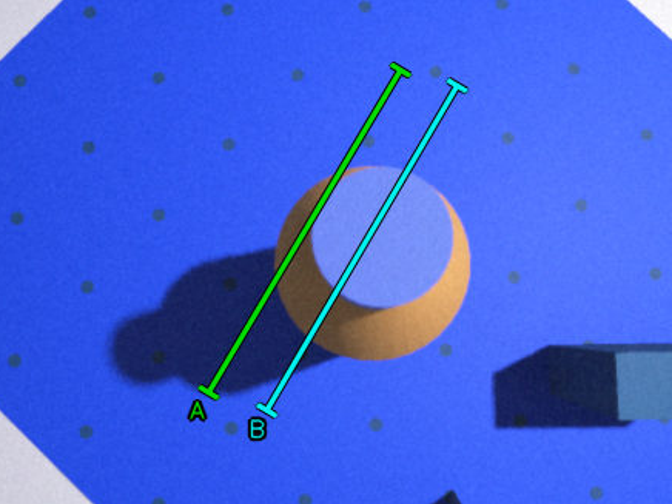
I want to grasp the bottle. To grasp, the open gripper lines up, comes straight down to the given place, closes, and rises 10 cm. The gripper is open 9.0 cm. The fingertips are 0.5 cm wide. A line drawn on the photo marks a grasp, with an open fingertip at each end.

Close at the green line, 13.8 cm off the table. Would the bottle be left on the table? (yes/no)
yes
